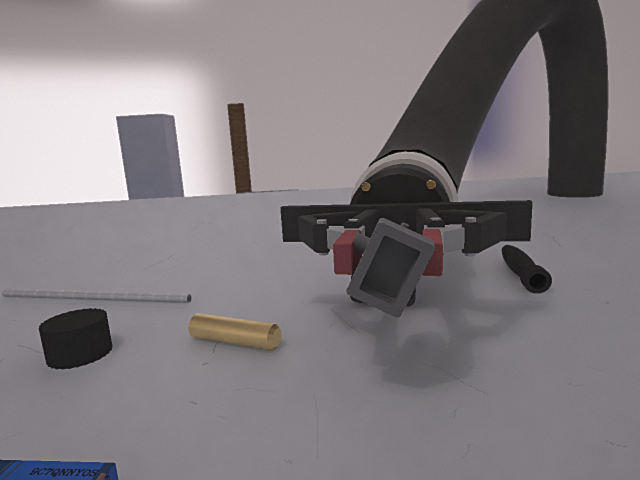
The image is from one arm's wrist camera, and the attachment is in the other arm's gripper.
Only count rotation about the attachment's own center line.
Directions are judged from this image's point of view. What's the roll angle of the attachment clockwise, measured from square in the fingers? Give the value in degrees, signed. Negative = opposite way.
26
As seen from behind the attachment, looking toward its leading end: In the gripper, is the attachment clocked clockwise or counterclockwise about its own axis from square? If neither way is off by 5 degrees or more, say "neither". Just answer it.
Counterclockwise
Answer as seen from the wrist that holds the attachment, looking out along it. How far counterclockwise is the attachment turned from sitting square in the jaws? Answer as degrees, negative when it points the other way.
26
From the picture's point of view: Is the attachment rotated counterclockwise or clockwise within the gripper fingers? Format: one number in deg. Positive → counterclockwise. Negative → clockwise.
-26
